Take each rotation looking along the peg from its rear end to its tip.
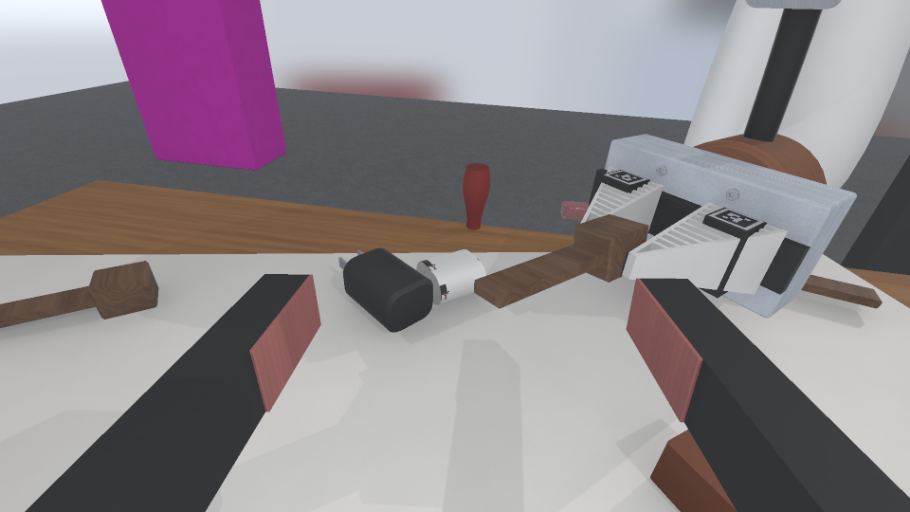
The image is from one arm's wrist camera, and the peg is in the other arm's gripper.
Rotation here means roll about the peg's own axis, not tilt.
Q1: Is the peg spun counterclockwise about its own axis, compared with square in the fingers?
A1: no
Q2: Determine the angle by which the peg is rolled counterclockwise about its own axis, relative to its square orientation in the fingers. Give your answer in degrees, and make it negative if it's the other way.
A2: -9
